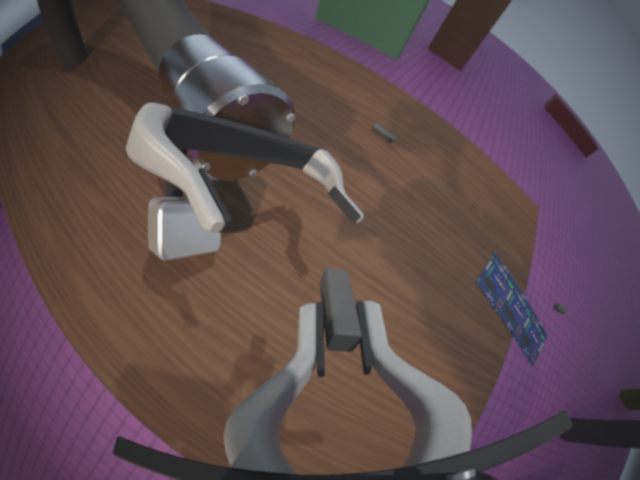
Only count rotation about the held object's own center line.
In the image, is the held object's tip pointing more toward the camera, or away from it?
Away

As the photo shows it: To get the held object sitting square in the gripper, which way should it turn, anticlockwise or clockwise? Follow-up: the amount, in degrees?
Anticlockwise, 18.6°

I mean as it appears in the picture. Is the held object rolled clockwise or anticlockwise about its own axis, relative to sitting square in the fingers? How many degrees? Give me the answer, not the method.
Clockwise, 18.6°
